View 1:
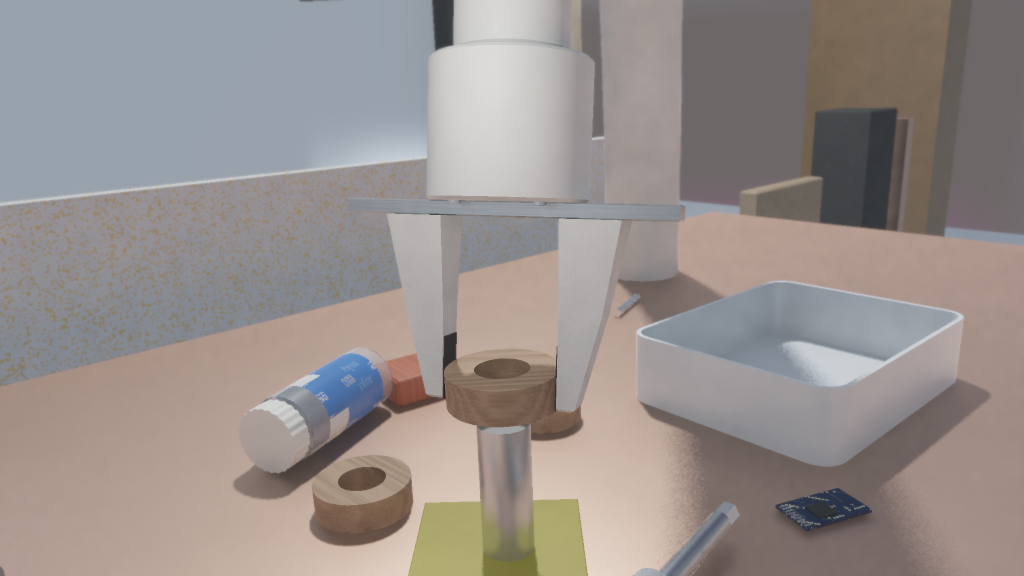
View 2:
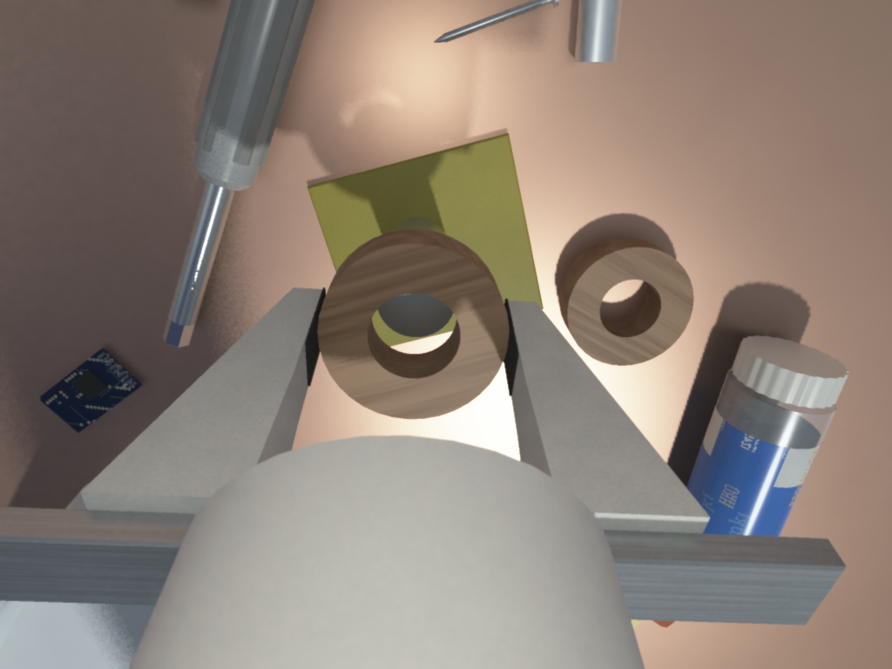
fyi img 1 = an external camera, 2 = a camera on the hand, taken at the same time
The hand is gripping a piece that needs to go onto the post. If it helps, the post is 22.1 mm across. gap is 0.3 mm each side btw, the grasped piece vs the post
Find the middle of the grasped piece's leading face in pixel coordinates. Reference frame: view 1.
[504, 402]
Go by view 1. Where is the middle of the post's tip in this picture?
[503, 421]
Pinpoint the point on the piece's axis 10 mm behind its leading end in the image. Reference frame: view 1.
[502, 379]
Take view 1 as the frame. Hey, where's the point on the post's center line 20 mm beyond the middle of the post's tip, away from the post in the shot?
[501, 375]
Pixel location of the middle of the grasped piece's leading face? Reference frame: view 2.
[414, 315]
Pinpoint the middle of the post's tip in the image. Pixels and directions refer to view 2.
[416, 300]
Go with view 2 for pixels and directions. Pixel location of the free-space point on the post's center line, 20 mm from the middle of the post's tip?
[415, 328]
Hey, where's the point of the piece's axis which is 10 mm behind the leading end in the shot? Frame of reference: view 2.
[414, 329]
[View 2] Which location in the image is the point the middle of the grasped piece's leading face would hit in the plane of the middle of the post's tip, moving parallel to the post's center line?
[414, 304]
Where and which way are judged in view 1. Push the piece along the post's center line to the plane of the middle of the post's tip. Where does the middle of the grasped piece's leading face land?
[504, 420]
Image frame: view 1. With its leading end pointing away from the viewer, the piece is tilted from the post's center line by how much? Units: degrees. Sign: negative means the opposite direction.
-0.2
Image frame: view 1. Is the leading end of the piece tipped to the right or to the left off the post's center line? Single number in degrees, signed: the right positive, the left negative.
0.6
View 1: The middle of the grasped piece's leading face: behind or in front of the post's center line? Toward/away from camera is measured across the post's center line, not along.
behind
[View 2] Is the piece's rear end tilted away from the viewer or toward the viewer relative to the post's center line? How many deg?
0.0°
